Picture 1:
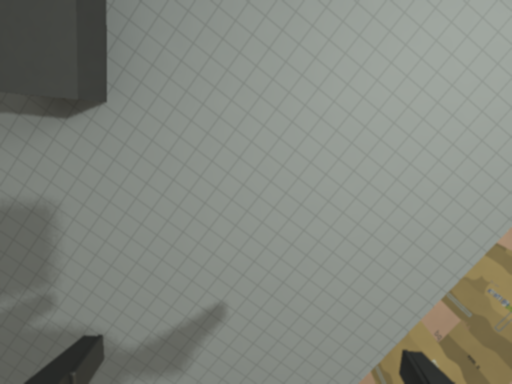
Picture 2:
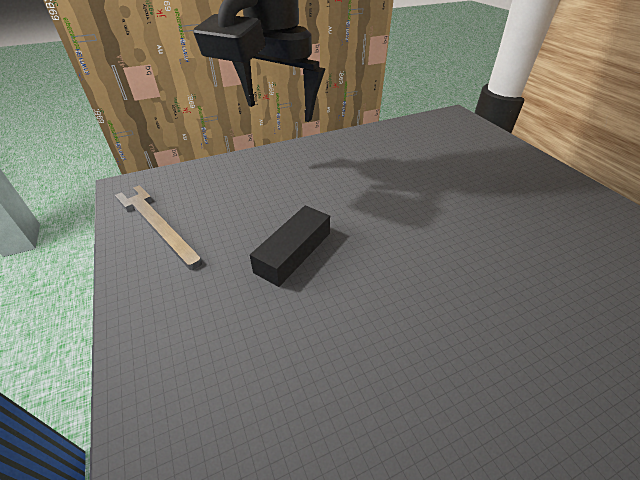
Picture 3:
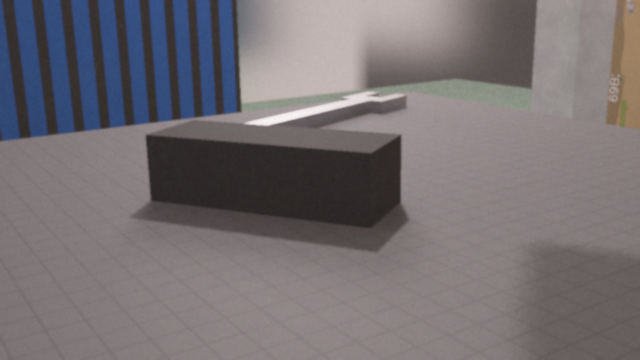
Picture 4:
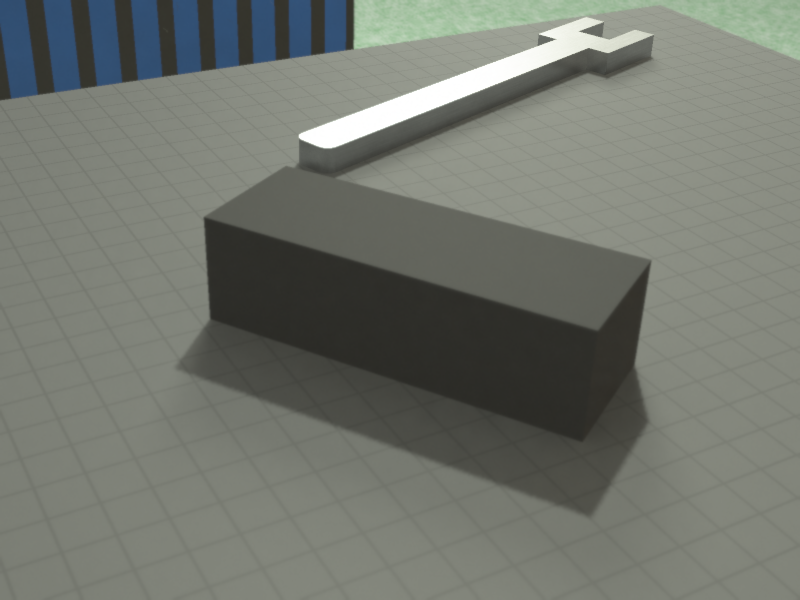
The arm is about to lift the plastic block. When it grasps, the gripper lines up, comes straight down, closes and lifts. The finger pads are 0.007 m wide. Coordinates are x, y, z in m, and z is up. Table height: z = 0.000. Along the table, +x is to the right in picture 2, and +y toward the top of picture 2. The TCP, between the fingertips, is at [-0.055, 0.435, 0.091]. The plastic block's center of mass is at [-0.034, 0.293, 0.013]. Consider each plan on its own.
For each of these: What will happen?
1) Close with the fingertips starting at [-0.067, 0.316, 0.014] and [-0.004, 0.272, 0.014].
It's held firmly, and lifts cleanly.
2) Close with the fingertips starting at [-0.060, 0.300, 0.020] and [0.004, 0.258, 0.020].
It's held firmly, and lifts cleanly.
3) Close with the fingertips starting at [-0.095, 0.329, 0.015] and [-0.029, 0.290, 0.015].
A finger hits the plastic block on the way in.
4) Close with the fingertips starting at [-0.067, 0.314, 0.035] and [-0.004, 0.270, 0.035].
The fingers miss it, and close on air.
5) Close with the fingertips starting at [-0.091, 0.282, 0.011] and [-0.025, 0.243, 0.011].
It's held firmly, and lifts cleanly.
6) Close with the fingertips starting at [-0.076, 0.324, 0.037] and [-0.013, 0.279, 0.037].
The fingers miss it, and close on air.
